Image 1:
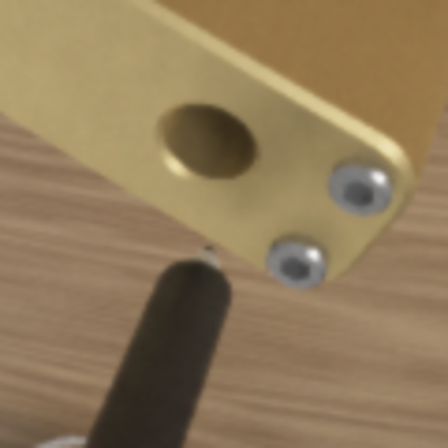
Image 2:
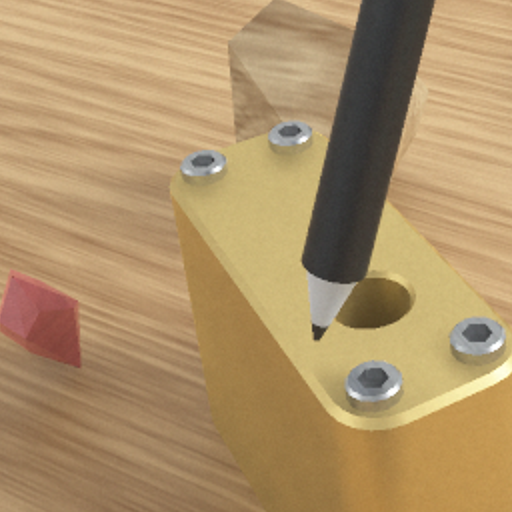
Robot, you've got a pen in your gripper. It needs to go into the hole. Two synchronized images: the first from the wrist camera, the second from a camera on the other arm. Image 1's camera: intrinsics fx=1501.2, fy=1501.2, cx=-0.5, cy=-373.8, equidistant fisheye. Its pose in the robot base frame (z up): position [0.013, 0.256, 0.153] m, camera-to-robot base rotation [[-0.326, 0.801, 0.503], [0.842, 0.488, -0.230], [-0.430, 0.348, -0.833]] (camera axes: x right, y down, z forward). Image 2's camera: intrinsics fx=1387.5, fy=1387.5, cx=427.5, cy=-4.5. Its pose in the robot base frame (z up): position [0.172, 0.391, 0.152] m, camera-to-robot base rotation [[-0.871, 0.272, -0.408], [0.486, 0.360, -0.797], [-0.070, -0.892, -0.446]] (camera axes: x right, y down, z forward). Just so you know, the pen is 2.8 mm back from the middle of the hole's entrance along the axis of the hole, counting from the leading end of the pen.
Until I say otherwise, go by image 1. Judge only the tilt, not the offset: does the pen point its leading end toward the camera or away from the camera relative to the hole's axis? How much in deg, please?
away, 19°

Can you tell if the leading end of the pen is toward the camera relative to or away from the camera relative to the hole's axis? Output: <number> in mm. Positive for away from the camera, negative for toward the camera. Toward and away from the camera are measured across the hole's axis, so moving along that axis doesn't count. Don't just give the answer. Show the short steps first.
Image 1: leading end at [209, 249], hole at [207, 146]
Image 2: leading end at [316, 339], hole at [370, 299]
Let g be the gap along the axis, d the offset away from image 1's camera, and s the offset to the right in image 1
s ≈ 5.1 mm
In image 1 it looks 9.4 mm out along the axis: 0.7 g + 0.72 d - 0.02 s = 9.4
In image 2 it looks -3.8 mm out along the axis: 0.78 g - 0.31 d - 0.54 s = -3.8
Solving: g = 2.8 mm, d = 10.5 mm
Answer: 10.5

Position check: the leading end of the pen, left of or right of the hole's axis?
right

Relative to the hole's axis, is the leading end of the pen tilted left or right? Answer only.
left
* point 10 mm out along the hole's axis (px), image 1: [172, 210]
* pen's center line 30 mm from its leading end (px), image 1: [151, 403]
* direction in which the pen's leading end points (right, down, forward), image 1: [0.29, -0.06, 0.96]
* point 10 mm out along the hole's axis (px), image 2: [362, 232]
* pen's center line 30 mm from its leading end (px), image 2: [373, 102]
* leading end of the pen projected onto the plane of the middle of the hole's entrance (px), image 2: [319, 358]
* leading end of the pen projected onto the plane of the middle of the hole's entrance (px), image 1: [218, 231]

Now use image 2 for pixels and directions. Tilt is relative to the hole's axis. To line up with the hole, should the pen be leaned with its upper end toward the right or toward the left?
Its upper end should be leaned toward the left.

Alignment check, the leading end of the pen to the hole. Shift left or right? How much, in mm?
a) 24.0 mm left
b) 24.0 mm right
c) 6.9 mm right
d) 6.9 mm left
c
